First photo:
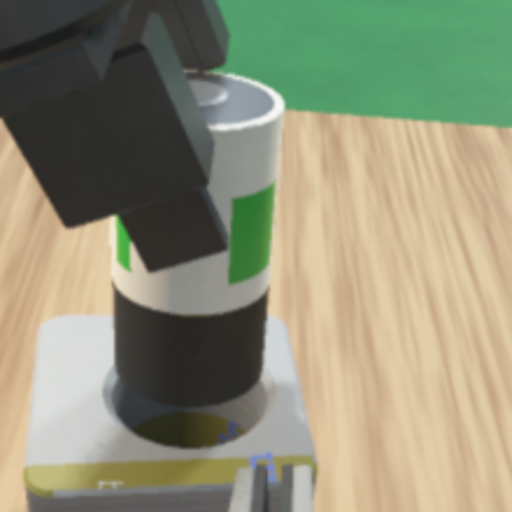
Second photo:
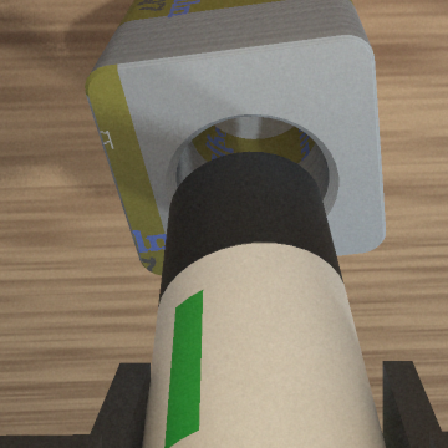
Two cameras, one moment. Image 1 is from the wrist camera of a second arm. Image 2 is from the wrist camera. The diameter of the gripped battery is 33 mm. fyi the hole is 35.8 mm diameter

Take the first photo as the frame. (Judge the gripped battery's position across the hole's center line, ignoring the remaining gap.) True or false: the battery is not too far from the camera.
True

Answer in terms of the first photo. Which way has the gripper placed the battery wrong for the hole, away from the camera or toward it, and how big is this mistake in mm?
Toward the camera, 1.1 mm.

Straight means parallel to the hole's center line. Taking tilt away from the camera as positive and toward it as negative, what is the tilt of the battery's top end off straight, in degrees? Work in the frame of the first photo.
+5°

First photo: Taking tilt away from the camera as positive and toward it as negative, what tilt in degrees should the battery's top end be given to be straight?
-5°

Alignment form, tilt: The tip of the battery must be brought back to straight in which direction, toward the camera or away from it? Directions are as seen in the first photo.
The tip must be brought back 5° away from the camera.
